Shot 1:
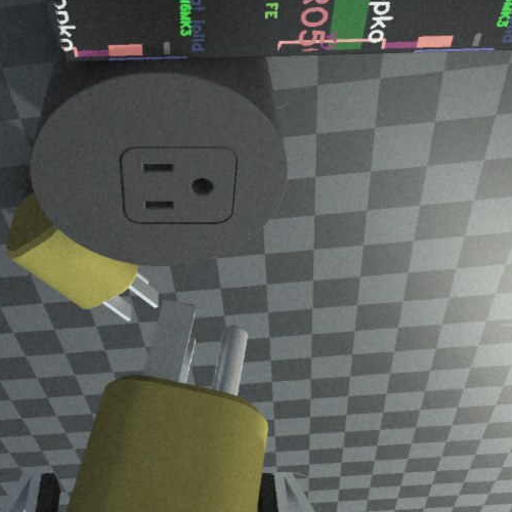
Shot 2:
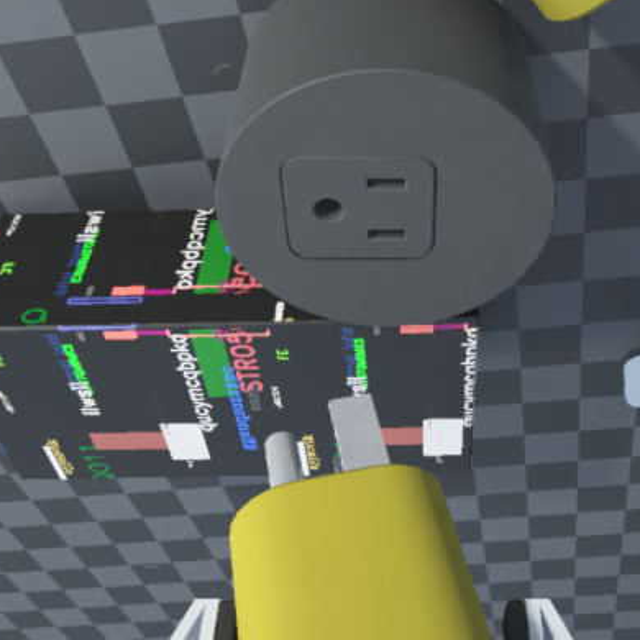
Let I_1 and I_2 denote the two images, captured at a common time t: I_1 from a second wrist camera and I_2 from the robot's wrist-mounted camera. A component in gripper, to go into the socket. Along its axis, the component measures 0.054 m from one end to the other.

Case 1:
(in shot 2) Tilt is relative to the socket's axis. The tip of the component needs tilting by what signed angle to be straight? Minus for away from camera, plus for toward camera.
+8°
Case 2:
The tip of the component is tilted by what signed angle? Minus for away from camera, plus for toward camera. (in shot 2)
-8°
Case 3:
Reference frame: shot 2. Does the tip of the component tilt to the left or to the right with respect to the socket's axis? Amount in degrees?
Left, 12°
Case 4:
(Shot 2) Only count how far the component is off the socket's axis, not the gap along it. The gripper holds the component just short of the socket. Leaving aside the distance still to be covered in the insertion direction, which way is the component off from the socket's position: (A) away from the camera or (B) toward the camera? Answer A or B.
A
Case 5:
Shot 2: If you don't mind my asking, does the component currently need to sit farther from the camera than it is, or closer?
closer
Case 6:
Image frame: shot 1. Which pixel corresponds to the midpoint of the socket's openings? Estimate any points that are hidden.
(178, 187)
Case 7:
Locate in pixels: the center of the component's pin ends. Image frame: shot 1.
(206, 324)
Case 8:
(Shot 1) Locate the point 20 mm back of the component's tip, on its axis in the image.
(184, 423)
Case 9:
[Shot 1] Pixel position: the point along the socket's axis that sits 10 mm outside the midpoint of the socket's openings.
(178, 215)
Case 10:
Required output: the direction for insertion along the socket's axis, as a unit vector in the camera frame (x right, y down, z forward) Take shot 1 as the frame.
[0.00, -0.69, 0.72]
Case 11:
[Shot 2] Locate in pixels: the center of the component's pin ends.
(318, 433)
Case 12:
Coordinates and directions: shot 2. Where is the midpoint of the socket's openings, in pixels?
(359, 210)
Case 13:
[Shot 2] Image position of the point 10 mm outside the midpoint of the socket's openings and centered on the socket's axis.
(358, 247)
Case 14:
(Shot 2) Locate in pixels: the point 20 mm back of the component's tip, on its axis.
(341, 543)
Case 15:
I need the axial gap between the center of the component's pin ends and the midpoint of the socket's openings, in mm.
45.8 mm
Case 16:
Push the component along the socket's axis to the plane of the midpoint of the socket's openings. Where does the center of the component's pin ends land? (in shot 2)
(333, 231)
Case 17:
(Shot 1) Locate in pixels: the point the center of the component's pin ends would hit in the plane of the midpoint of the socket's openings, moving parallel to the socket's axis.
(199, 171)
